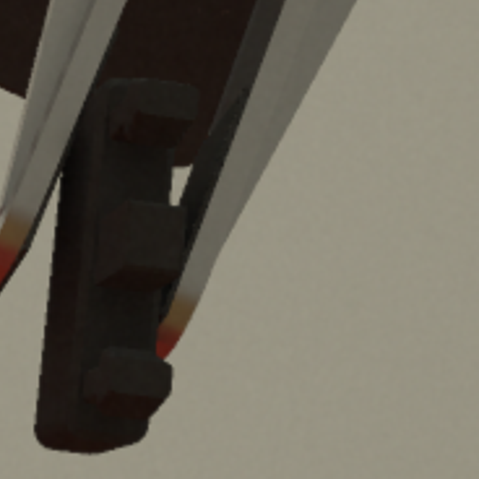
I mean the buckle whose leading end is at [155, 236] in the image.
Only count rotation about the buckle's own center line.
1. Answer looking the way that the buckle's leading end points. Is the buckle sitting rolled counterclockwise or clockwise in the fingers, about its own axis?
clockwise

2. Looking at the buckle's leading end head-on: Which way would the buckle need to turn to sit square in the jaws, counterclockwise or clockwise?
clockwise

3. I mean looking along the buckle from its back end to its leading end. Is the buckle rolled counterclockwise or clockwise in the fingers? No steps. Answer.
clockwise
